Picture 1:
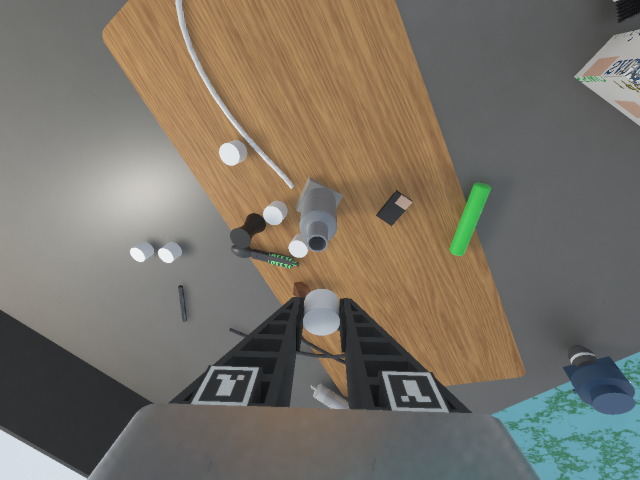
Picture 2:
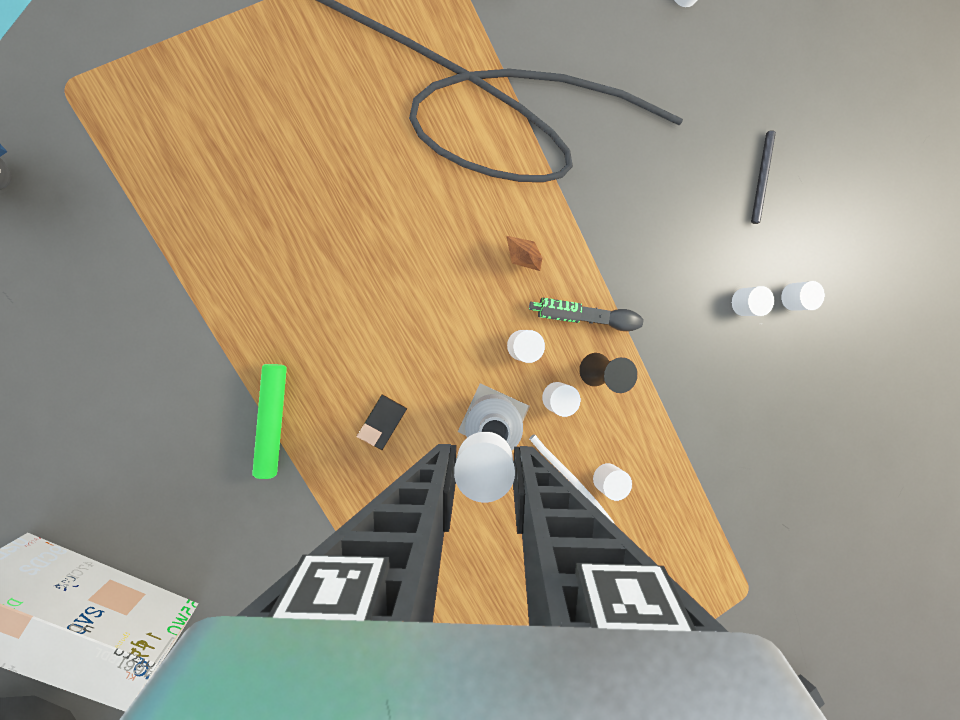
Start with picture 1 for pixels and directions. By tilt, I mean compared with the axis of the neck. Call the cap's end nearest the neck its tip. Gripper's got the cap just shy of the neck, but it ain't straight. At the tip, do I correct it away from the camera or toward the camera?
Toward
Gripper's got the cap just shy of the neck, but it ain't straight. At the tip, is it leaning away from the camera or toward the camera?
Away
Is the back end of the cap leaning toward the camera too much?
Yes
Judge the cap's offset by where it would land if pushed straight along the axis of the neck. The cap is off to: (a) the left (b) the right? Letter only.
b
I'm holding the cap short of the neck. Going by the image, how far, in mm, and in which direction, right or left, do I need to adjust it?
5 mm, left
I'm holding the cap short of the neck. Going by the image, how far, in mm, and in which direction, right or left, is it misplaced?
5 mm, right
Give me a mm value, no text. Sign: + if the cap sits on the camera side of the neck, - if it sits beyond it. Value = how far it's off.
1
